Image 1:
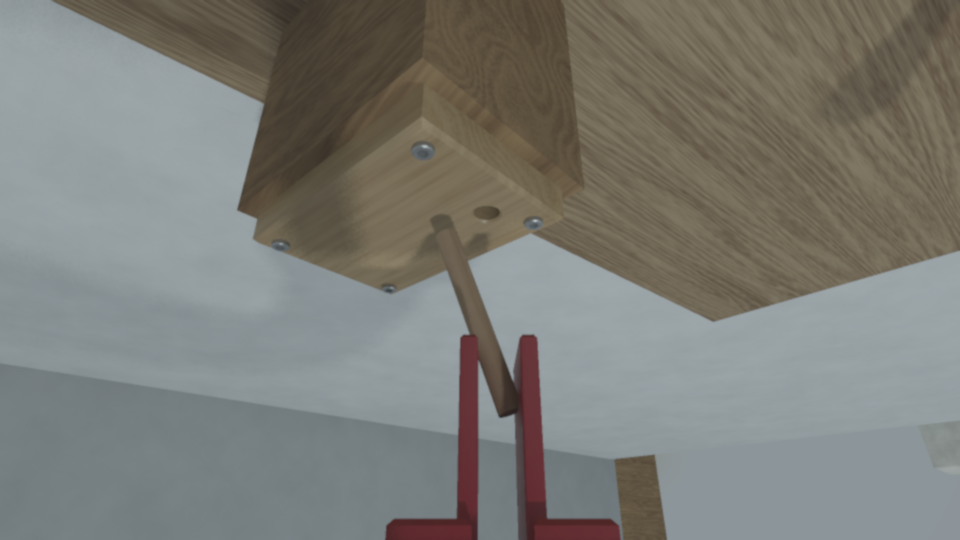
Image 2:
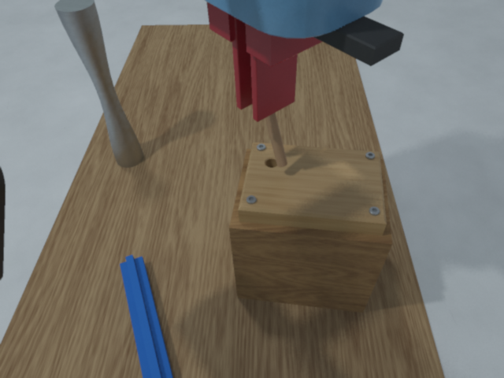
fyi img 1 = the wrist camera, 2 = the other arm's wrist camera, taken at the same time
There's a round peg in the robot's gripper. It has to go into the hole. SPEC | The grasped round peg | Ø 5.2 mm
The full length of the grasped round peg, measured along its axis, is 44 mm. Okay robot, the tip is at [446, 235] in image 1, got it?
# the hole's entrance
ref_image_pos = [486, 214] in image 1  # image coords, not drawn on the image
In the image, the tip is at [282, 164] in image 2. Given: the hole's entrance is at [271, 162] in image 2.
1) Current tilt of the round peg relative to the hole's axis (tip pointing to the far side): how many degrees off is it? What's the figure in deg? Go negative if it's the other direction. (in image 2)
-13

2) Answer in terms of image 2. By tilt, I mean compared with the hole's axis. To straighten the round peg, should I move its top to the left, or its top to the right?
Top to the right

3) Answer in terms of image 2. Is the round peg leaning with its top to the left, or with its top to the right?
Top to the left

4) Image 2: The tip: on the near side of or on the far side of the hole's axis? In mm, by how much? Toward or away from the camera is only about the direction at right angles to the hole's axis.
8.1 mm to the near side

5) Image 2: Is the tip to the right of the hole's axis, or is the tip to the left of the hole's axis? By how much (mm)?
5.4 mm right

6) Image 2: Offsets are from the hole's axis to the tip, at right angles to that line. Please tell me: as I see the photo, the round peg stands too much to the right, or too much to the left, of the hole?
Too much to the right
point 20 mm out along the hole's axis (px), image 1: [487, 288]
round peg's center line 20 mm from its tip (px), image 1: [472, 308]
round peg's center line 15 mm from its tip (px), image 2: [275, 137]
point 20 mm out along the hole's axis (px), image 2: [272, 132]
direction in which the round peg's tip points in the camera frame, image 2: [0.25, 0.79, 0.56]
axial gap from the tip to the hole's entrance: 6.9 mm
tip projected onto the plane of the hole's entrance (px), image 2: [281, 173]
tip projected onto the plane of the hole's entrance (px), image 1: [447, 211]
